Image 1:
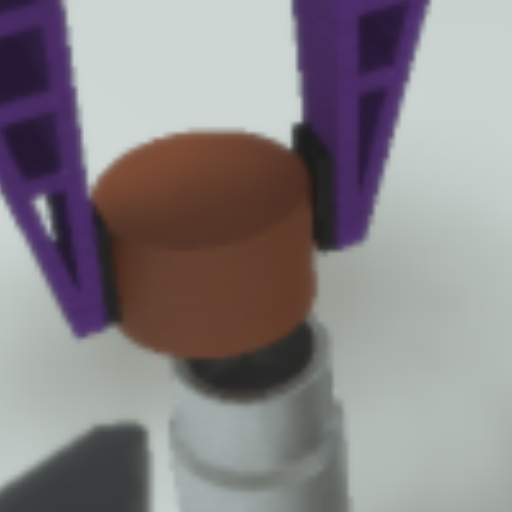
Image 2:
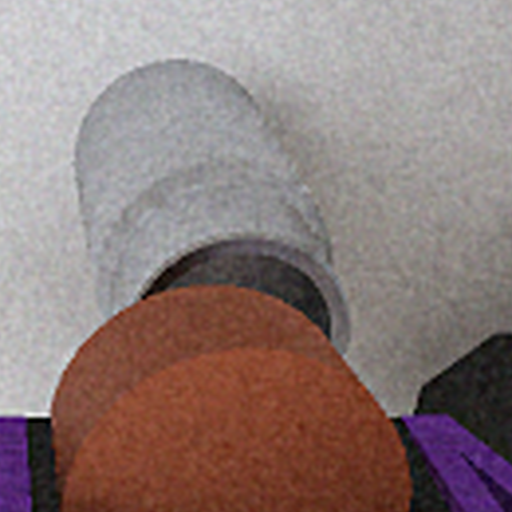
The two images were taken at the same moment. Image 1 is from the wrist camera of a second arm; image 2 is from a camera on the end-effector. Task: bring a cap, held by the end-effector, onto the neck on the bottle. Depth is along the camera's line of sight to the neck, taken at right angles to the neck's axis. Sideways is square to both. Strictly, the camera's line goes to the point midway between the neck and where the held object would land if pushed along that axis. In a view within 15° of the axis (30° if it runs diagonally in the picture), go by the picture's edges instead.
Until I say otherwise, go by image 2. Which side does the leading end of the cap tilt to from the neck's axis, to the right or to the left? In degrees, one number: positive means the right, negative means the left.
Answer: -4
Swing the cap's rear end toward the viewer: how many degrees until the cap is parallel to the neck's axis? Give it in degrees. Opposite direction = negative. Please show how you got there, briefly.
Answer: If it were straight, the cap would be seen about 30° from end-on
It's seen about 25° from end-on
Its rear end leans 30 - 25 = 5° toward the viewer, so its leading end points away from the viewer
Answer: -5
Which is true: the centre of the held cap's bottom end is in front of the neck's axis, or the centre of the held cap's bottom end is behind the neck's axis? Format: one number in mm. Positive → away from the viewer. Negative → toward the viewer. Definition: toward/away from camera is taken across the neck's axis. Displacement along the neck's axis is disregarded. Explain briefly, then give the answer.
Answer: Image 2: leading end at (199, 432), neck at (237, 341)
Image 1: leading end at (212, 295), neck at (249, 345)
Let g be the gap along the axis, d the offset away from image 2's camera, and s the offset to the right in image 2
s ≈ -6.2 mm
In image 2 it looks 6.8 mm out along the axis: 0.46 g + 0.89 d + 0.04 s = 6.8
In image 1 it looks 7.4 mm out along the axis: 0.72 g - 0.53 d + 0.45 s = 7.4
Solving: g = 14.5 mm, d = 0.4 mm
Answer: +0.4
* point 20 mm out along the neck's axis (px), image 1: (240, 242)
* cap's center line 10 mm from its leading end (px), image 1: (205, 236)
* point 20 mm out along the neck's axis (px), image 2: (272, 436)
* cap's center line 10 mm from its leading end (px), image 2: (218, 475)
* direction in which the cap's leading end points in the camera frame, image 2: [-0.03, -0.42, 0.91]
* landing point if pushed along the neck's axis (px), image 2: (180, 364)
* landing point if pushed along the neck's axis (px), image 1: (220, 369)
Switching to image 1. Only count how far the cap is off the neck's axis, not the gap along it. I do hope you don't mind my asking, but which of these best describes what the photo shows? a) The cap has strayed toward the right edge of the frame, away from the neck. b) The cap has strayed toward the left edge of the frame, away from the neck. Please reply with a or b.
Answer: b
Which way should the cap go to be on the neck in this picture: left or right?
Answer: right
